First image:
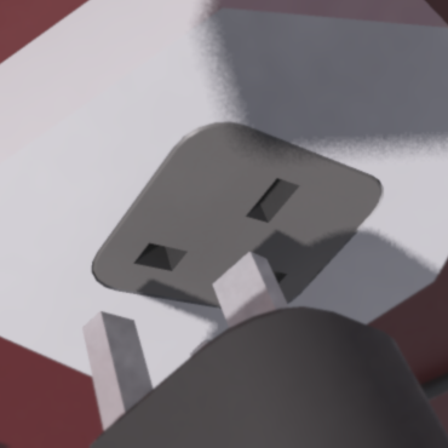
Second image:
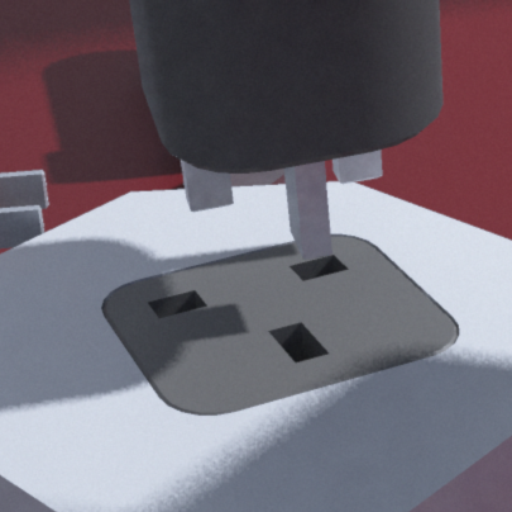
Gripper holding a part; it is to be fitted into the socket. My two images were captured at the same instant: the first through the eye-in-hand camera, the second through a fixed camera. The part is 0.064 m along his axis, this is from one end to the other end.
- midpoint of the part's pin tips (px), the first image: [204, 298]
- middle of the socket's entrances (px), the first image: [246, 232]
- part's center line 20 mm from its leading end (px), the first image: [247, 414]
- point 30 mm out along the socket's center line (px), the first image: [309, 387]
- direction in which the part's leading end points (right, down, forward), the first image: [-0.40, -0.66, 0.64]
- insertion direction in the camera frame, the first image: [-0.36, -0.64, 0.68]
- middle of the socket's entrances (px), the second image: [275, 316]
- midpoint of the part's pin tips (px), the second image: [299, 220]
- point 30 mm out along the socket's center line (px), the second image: [266, 115]
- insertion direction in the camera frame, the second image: [0.06, 0.86, 0.51]
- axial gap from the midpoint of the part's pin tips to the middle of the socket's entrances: 9.9 mm
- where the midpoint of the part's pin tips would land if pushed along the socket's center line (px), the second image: [301, 282]
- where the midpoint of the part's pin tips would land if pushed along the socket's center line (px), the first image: [189, 251]
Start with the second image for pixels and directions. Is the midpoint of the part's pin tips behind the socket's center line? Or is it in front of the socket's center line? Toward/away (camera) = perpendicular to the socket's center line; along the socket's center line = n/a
behind
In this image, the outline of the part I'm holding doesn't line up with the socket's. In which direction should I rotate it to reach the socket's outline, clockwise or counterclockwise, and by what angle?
Counterclockwise, 12°.
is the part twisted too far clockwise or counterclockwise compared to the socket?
clockwise
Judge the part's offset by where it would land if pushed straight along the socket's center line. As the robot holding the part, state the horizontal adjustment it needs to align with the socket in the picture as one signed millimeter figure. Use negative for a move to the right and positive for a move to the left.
+3.8 mm
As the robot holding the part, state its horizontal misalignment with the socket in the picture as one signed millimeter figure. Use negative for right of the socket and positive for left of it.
-3.8 mm
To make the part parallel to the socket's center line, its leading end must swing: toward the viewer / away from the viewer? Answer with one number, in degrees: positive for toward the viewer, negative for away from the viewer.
1
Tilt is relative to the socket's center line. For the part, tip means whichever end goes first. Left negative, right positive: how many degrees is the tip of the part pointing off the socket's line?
3°
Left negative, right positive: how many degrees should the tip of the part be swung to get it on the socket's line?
-3°
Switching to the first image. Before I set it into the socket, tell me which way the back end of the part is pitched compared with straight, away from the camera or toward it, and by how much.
Away from the camera by 2°
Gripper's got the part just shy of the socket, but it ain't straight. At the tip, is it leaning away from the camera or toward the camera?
Toward
